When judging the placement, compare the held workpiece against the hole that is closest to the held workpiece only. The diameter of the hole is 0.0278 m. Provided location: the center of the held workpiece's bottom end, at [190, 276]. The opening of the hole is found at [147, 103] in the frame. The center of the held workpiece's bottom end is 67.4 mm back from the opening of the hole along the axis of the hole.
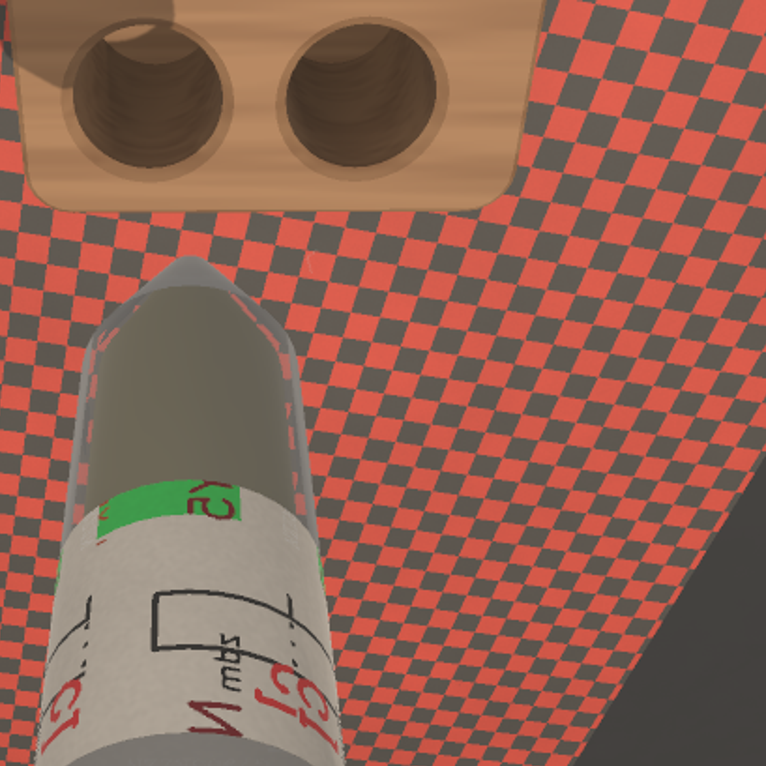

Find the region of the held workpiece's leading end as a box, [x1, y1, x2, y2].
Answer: [166, 255, 214, 296]
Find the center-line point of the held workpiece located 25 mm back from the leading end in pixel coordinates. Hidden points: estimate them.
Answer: [190, 382]
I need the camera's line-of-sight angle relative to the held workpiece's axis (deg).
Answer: 31.2
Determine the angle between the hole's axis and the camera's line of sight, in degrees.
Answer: 23.6
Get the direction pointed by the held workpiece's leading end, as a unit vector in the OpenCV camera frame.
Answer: [0.00, -0.63, 0.78]
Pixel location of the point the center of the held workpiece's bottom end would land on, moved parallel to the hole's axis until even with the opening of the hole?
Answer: [190, 82]
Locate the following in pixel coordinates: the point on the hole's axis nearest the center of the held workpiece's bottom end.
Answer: [134, 301]
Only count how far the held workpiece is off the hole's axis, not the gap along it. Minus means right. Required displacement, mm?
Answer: 7.7 mm
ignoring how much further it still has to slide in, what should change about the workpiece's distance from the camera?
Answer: make it farther
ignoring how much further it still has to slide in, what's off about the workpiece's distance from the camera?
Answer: it's too close
